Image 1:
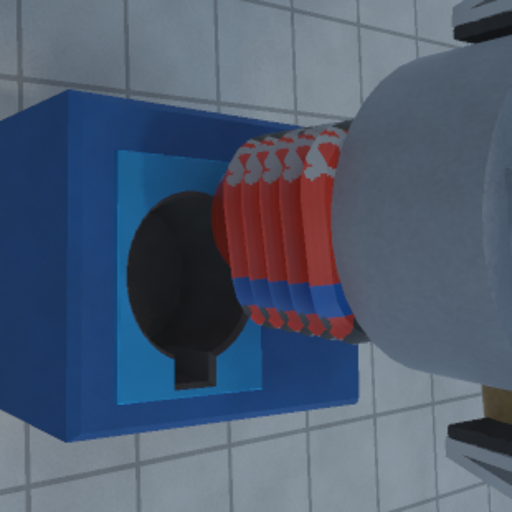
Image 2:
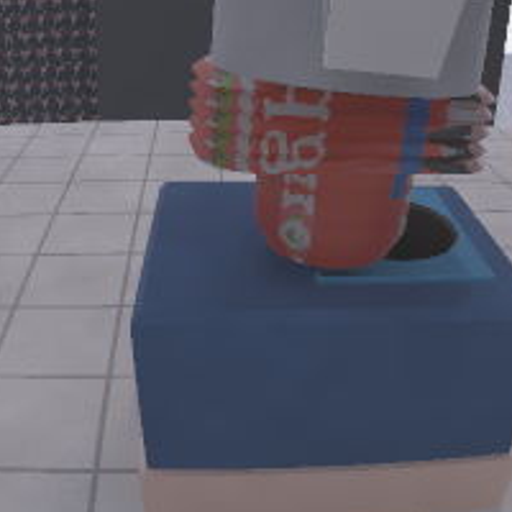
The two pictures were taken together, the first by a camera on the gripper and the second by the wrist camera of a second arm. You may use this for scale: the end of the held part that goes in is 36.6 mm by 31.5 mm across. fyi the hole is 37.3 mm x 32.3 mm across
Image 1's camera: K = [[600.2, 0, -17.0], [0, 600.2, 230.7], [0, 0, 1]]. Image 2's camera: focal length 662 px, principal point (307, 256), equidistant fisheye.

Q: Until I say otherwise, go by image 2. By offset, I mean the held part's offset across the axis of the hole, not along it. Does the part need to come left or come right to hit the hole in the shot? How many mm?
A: Right, 12.5 mm
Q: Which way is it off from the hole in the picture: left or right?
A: Left
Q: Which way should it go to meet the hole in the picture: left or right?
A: Right
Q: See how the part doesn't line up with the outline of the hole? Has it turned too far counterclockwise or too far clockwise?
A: counterclockwise
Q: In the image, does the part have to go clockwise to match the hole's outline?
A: Yes.
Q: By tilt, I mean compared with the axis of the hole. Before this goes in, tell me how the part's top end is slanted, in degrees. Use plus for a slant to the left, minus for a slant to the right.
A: -2°
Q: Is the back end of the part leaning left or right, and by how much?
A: Right, 2°
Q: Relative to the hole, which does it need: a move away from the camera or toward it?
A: away
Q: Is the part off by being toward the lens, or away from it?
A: Toward the lens, 15.6 mm.
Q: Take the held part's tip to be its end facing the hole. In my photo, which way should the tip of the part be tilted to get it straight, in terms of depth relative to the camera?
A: Away from the camera
